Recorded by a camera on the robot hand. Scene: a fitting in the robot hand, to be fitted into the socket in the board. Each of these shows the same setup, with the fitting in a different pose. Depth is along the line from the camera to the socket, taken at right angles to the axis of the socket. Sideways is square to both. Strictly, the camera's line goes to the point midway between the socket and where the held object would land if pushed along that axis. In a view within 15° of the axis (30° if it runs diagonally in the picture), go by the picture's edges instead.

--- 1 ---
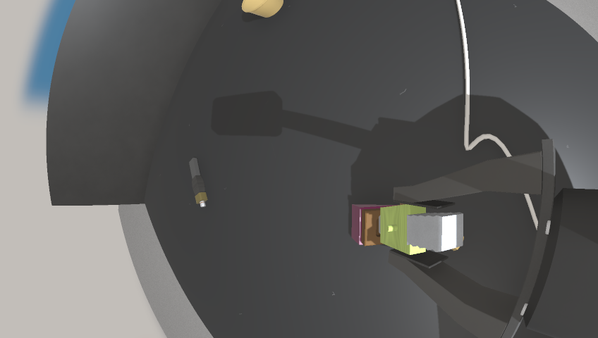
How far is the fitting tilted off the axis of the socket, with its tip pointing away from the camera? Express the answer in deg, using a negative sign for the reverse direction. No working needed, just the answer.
-2

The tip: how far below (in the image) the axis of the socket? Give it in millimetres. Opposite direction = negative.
-3.2

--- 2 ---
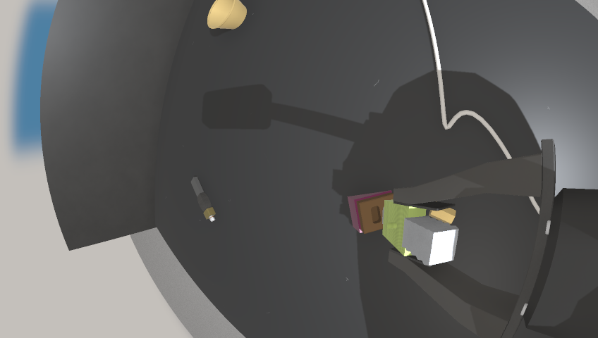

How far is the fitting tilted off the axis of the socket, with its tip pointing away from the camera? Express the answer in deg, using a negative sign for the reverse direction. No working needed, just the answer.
0

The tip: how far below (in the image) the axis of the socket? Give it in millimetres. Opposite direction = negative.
-4.3

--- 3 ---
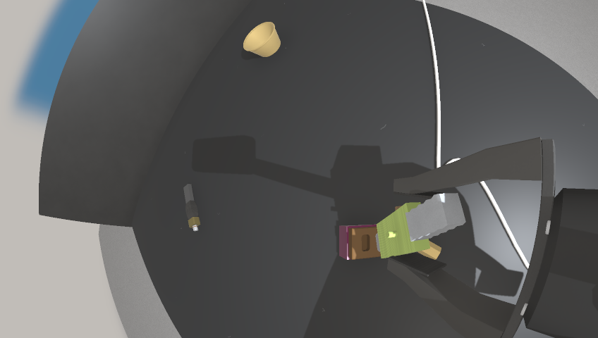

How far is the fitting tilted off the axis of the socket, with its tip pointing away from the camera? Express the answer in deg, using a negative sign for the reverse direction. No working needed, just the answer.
-1

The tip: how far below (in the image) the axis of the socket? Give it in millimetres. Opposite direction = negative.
-3.3

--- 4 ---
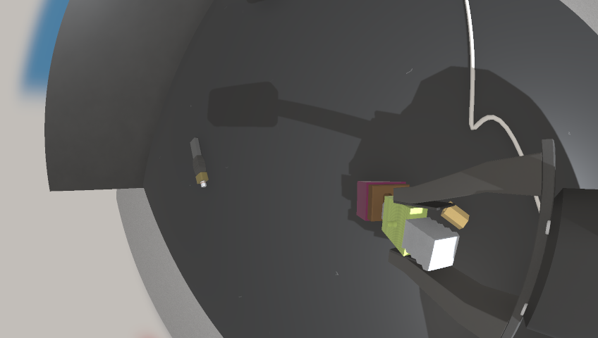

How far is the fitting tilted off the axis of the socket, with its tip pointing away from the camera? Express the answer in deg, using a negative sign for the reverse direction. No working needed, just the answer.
-2

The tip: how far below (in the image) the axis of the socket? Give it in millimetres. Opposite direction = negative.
6.0

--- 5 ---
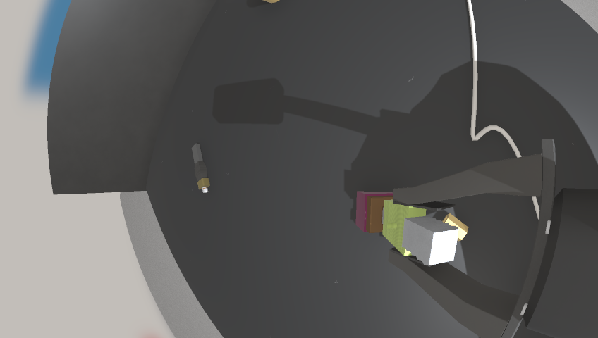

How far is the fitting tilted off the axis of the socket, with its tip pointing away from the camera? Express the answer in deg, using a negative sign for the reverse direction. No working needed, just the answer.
0

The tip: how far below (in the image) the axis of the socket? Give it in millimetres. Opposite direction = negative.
0.0

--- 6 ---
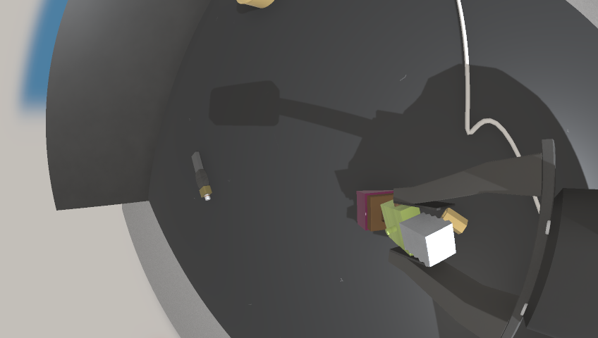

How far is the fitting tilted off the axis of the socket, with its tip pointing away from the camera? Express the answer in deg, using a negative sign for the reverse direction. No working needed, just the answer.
3

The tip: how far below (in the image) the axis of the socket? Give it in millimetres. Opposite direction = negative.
2.2

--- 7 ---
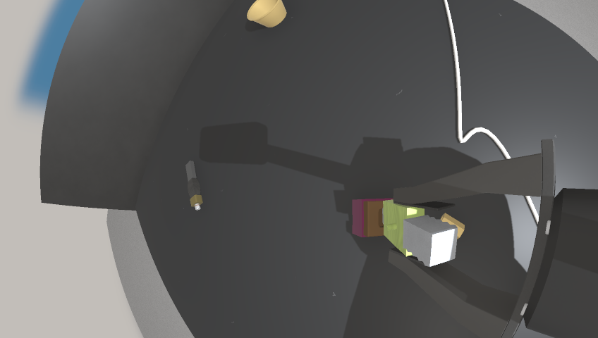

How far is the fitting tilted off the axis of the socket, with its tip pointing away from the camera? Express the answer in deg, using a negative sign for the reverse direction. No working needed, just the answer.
1

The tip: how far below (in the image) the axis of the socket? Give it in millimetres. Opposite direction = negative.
-2.5

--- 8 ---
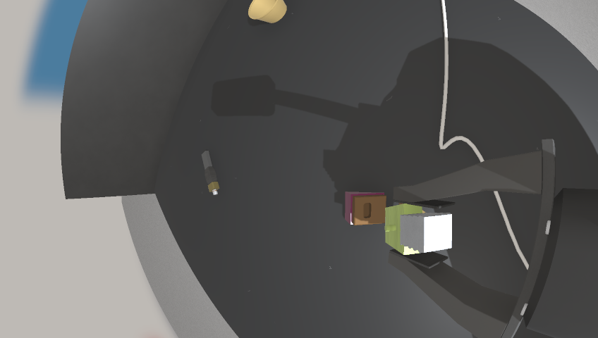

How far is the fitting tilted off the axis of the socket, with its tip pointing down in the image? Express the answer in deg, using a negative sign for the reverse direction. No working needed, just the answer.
11

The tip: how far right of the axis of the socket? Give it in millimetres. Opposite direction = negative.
4.5
